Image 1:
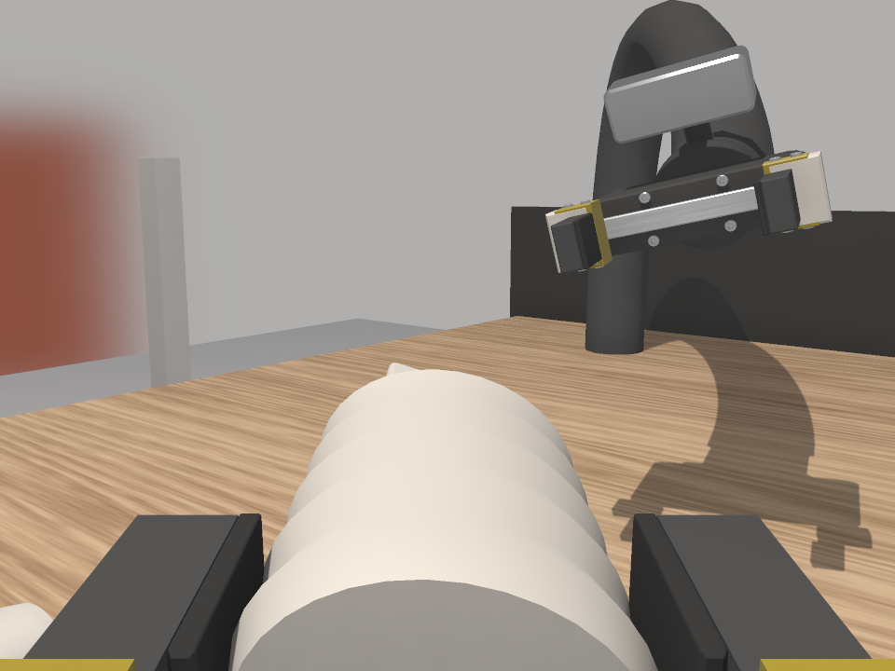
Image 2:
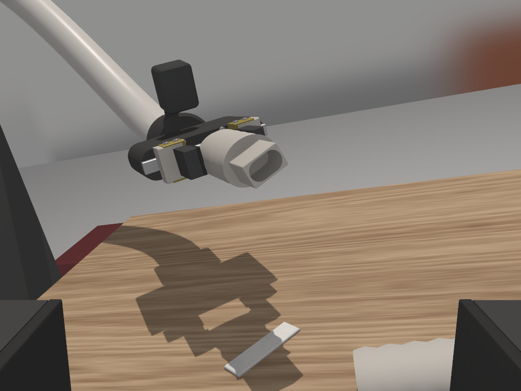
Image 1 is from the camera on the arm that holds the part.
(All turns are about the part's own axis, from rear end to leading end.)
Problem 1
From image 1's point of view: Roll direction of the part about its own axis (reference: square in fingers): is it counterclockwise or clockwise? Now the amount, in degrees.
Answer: clockwise, 18°

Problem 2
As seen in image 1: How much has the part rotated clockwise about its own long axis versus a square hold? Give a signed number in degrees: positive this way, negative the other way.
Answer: 18

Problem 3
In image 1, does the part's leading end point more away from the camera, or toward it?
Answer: away

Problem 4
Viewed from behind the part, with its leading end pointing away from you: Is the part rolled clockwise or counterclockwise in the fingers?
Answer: clockwise

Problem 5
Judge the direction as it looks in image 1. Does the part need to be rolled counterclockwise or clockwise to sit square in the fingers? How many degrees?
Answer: counterclockwise, 18°
